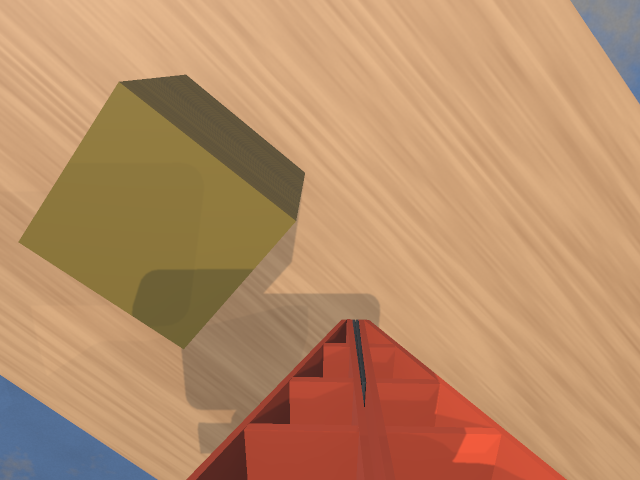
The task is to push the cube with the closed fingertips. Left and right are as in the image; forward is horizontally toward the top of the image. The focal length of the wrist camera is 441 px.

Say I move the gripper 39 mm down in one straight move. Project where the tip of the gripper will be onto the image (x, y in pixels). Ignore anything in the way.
(348, 278)

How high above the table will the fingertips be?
-6 mm

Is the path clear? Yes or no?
No
